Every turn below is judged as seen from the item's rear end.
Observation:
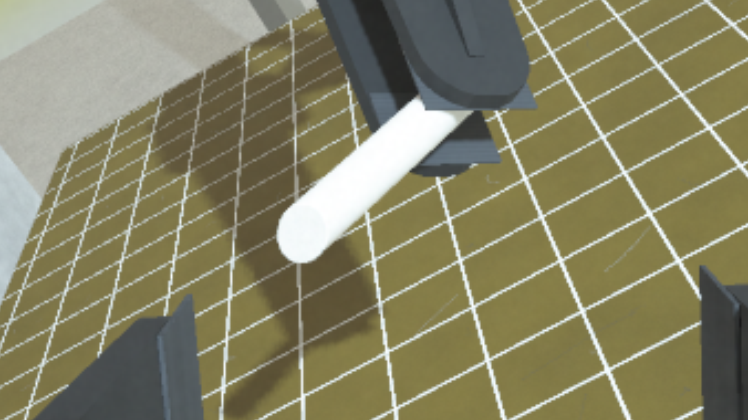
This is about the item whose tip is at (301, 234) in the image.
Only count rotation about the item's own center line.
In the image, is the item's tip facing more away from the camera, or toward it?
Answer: toward
